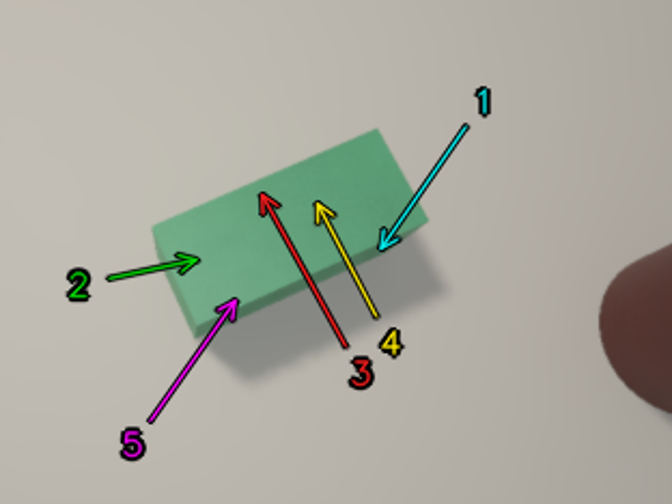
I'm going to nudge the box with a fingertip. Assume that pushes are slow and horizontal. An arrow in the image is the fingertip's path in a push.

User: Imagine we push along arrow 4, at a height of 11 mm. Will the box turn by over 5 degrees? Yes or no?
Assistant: Yes
